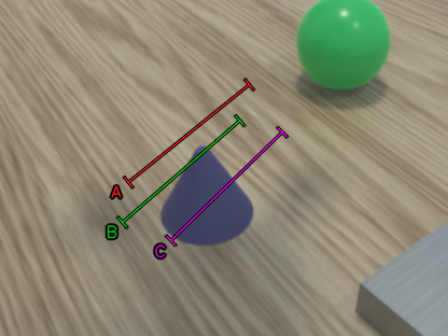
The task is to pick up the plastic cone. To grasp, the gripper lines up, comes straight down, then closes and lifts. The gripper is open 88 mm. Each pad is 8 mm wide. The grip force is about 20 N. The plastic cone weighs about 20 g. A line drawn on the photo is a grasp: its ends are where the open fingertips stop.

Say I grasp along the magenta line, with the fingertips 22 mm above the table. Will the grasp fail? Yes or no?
Yes
